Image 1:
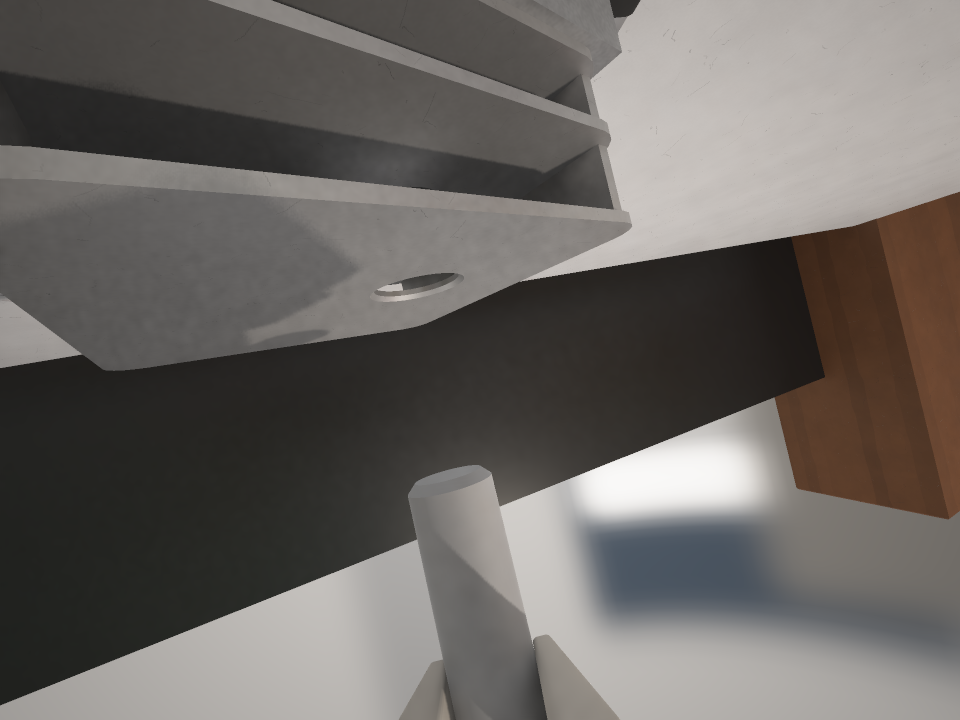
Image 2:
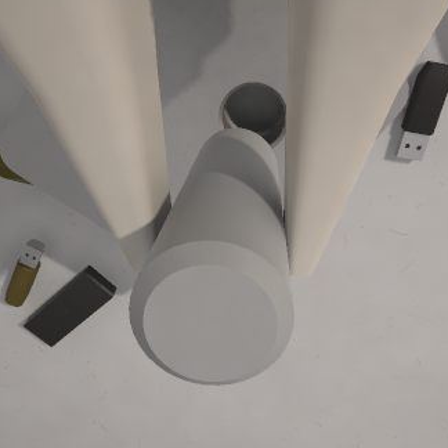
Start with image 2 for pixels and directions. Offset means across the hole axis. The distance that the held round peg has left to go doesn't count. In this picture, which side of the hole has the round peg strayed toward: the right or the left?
It has strayed toward the left.
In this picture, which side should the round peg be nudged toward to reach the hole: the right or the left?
It should be nudged toward the right.
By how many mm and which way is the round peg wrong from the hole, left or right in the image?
3 mm left
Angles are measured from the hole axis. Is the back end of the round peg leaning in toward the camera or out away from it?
toward
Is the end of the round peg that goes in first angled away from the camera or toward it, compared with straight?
away
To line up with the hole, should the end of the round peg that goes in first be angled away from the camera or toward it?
toward
